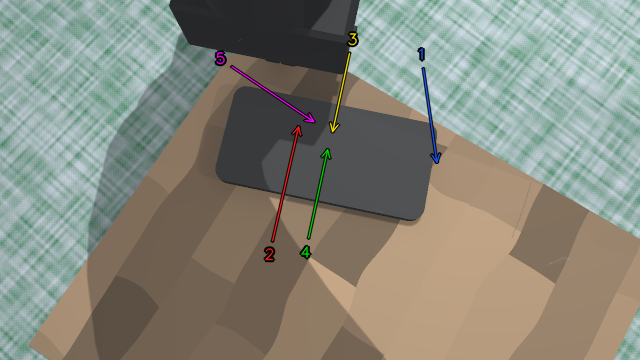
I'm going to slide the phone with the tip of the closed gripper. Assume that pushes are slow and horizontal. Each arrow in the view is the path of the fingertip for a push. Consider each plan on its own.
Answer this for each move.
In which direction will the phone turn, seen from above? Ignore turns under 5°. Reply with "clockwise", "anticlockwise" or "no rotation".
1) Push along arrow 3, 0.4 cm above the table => no rotation
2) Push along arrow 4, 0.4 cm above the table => no rotation
